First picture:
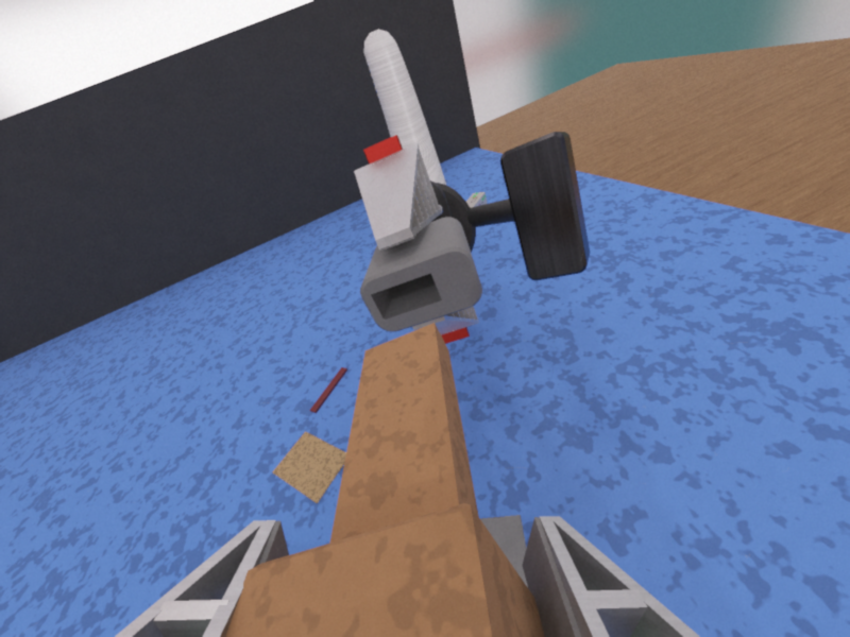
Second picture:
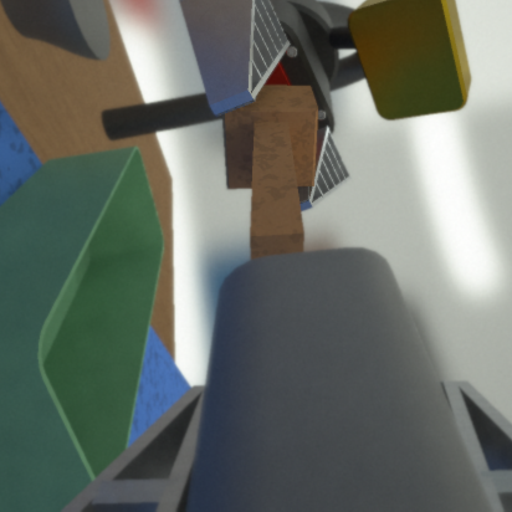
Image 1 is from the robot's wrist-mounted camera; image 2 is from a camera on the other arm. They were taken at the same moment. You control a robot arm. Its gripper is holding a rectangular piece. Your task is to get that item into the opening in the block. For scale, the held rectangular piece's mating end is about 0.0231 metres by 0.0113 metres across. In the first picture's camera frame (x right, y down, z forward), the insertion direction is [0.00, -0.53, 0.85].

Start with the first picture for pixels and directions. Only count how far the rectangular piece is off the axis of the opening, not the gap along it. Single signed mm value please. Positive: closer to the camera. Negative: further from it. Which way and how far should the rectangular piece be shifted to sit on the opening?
5

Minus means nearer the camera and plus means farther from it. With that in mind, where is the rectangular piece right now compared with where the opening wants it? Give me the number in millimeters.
+5 mm

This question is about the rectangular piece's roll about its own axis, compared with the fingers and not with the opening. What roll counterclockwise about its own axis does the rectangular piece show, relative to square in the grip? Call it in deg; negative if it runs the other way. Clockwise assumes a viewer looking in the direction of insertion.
26

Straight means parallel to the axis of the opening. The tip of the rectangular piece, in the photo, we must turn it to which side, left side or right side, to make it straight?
right

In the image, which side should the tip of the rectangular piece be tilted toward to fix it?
Right

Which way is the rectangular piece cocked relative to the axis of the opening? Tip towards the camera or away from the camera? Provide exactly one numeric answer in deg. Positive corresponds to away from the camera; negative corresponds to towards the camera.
1

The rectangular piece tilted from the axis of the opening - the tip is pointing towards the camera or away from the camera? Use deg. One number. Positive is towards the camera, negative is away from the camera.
-1

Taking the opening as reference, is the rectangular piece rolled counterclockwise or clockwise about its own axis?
counterclockwise

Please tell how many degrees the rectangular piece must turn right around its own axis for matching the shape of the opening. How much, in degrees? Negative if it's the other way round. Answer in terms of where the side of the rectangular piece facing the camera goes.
3
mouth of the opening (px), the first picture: (406, 297)
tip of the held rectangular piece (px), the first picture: (407, 350)
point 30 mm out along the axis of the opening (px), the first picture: (401, 346)
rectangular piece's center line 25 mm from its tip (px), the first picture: (407, 411)
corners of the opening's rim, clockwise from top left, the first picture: (370, 294), (430, 273), (442, 300), (383, 320)
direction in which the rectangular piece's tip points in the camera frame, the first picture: [-0.05, -0.52, 0.85]
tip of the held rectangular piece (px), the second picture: (277, 275)
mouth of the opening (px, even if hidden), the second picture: (314, 374)
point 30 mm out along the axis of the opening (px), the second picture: (300, 255)
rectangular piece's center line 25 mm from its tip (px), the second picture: (274, 208)
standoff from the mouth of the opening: 25 mm
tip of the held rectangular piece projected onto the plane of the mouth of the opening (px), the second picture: (281, 383)
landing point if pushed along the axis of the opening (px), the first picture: (410, 310)

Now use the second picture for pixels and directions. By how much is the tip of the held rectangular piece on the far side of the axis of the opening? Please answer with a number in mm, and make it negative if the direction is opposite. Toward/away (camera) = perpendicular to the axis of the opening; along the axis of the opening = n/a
1

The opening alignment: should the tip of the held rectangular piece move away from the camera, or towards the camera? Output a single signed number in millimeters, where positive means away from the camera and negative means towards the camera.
-1

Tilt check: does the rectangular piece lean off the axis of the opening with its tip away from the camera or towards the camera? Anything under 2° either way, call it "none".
away

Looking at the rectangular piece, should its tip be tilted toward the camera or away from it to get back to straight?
toward
